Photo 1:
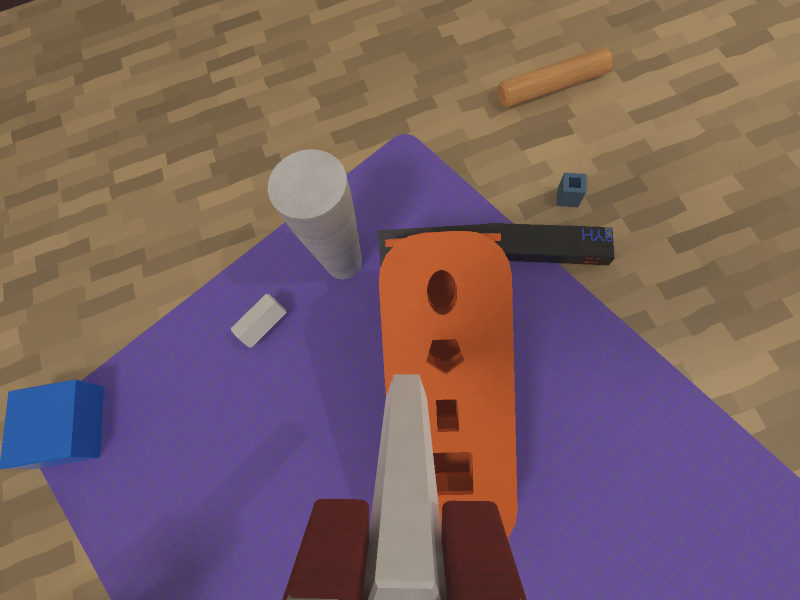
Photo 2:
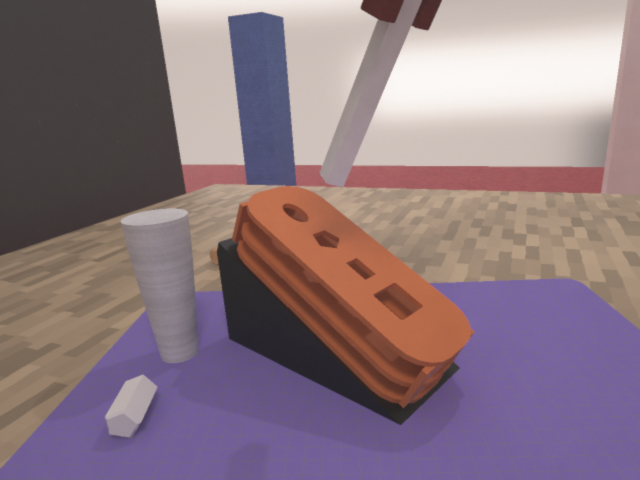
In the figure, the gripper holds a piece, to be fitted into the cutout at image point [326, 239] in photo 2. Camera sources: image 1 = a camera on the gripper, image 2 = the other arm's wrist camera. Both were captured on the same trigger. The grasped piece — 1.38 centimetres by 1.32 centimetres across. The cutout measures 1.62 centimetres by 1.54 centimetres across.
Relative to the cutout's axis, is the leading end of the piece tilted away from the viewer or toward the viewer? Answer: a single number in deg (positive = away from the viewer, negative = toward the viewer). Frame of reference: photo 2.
-1

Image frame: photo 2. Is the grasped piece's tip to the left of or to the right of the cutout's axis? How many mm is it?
Left, 7.6 mm

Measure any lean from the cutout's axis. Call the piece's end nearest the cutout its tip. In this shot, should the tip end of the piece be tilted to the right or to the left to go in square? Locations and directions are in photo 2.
It should be tilted to the right.

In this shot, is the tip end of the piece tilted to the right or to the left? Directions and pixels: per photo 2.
It's tilted to the left.

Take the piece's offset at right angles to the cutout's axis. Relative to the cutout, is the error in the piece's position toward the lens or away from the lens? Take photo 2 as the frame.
Toward the lens

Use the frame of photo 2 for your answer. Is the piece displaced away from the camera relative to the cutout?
No

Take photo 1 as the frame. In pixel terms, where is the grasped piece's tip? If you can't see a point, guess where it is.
x=406, y=390

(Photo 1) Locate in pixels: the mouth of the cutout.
x=444, y=355

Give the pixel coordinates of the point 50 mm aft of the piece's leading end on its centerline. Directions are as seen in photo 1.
x=405, y=464

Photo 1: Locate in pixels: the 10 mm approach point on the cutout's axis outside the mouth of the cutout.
x=445, y=361

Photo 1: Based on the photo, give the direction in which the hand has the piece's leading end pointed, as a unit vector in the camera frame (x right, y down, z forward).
[0.02, -0.16, 0.99]

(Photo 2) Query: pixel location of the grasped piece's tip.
x=332, y=180

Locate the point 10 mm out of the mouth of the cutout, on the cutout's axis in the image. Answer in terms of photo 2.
x=332, y=225

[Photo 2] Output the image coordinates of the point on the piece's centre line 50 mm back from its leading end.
x=372, y=81

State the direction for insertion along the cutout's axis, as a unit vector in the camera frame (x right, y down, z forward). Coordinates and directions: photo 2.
[-0.29, 0.76, 0.59]

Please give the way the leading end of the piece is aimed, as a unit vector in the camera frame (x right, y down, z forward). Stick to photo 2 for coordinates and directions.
[-0.33, 0.76, 0.56]

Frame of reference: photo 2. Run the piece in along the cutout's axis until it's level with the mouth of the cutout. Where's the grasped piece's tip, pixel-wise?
x=309, y=246

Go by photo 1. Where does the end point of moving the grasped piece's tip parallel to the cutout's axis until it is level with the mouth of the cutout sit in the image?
x=411, y=357
